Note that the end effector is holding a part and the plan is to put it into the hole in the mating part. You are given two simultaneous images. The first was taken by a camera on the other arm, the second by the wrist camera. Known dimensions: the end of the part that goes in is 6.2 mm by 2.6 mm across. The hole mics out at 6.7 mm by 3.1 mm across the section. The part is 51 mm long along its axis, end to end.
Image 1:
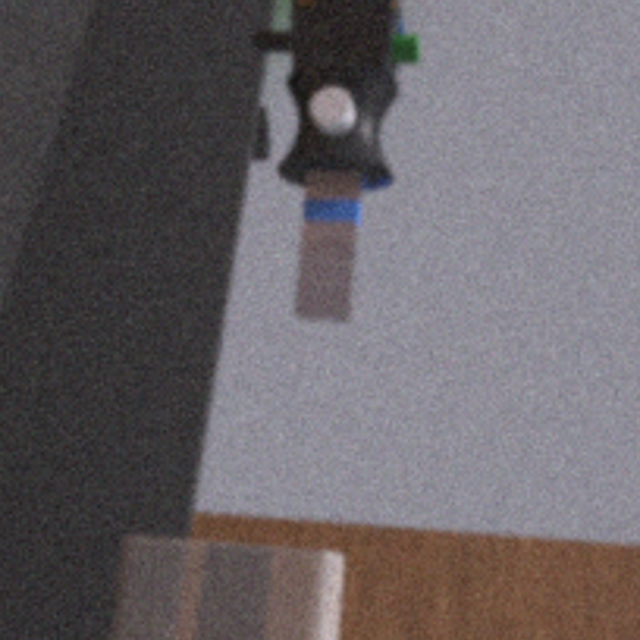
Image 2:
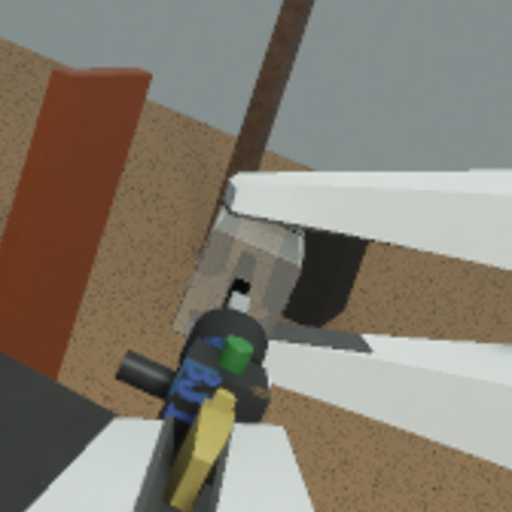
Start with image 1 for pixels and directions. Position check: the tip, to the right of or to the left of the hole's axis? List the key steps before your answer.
Tip at (323, 319), hole at (239, 545)
Gap along the axis ≈ 25.4 mm
Pushed straight in, it lands at (303, 550)
Its miss has a component of 64.0 px to the right
Scale that way ≈ 9.37 px/mm
Offset = 64.0 / 9.37 = 6.8 mm
Final answer: Right

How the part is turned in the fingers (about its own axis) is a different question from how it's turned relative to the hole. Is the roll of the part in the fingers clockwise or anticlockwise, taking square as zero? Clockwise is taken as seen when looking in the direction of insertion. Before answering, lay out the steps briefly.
Across its tip, its midline runs from (295, 318) to (350, 320)
Square in the fingers, that would run from (295, 315) to (349, 323)
So it's rolled about 23° clockwise
Final answer: Clockwise

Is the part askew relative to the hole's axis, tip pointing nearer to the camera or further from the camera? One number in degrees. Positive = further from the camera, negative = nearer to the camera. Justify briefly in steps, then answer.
Tip at (323, 319)
30 mm back along its center line: (344, 73)
If it were straight, that would be at (344, 73)
The difference has a component of 0.0 px nearer to the camera
At about 3.8 px/mm, that's 0.0 / 3.8 = 0.0 mm
Its rear end leans asin(0.0 / 30) = 0° that way
Final answer: 0
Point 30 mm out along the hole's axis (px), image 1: (266, 275)
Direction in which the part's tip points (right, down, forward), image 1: [-0.08, 0.97, -0.22]
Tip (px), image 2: (233, 311)
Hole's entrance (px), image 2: (235, 298)
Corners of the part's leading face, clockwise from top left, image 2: (234, 290), (250, 297), (232, 333), (217, 326)
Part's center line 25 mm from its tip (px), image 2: (216, 379)
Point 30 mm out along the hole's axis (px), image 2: (218, 365)
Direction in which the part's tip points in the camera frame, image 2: [0.03, -0.15, 0.99]
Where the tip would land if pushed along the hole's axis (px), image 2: (245, 261)

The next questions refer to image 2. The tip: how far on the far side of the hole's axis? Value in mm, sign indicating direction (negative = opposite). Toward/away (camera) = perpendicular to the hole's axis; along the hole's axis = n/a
-6.8

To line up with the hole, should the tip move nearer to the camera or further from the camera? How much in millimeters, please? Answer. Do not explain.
6.8 mm further
